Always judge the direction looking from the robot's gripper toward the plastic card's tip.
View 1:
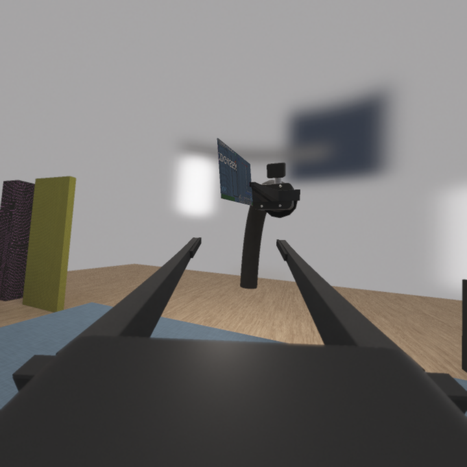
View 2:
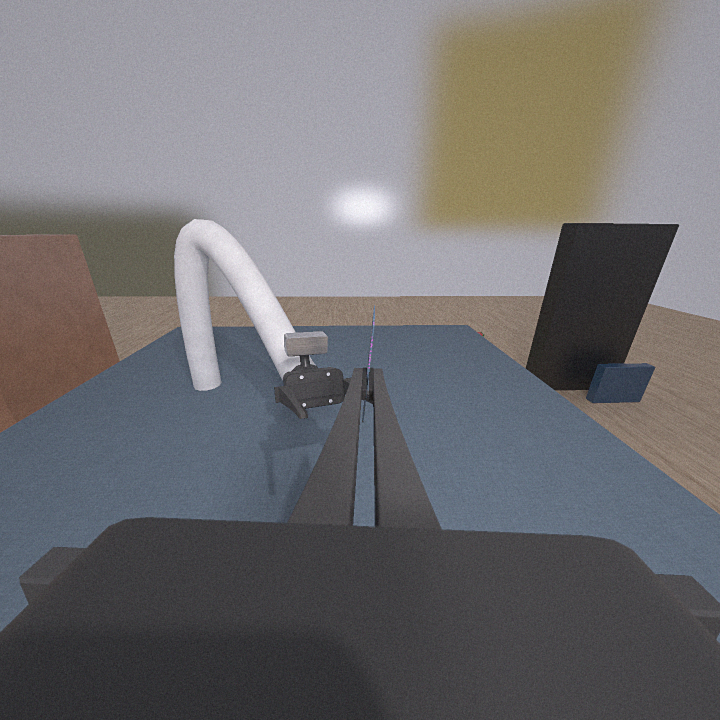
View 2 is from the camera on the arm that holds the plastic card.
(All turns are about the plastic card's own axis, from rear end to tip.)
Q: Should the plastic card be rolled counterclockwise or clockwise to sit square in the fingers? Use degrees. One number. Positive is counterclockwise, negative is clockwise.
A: 5
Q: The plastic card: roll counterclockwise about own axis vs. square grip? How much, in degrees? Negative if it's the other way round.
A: -5
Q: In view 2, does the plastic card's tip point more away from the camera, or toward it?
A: away
